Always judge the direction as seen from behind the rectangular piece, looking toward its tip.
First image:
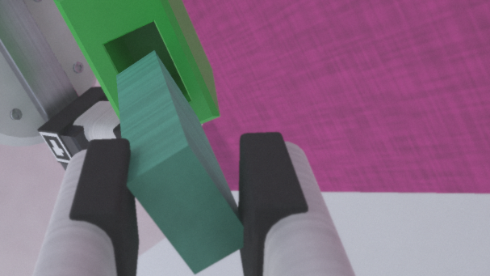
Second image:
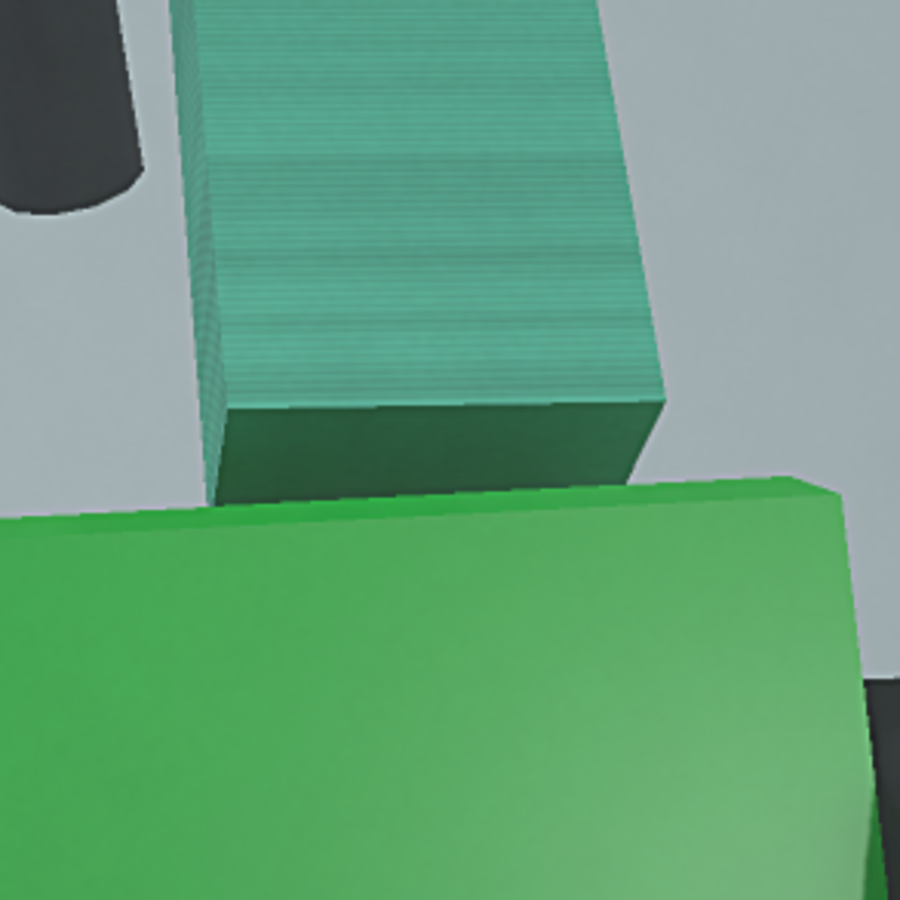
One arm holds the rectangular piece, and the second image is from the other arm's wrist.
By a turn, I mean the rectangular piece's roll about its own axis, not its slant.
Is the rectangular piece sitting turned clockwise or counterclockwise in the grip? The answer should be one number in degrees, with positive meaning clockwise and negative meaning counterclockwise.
-29
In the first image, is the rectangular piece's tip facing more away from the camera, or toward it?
away
